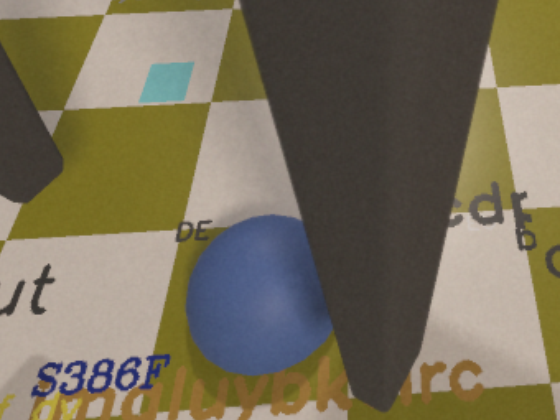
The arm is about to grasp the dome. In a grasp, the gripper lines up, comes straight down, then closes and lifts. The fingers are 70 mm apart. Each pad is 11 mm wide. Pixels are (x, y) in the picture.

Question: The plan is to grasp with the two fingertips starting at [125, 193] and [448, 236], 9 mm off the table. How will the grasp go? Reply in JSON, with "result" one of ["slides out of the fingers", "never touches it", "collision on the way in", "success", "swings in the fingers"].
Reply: {"result": "slides out of the fingers"}
